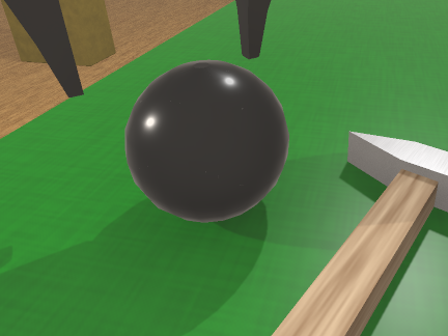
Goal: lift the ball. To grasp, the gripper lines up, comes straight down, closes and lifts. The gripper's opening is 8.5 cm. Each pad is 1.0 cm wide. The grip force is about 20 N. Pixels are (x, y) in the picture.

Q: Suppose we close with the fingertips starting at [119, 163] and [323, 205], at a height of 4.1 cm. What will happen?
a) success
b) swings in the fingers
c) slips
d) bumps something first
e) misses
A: d
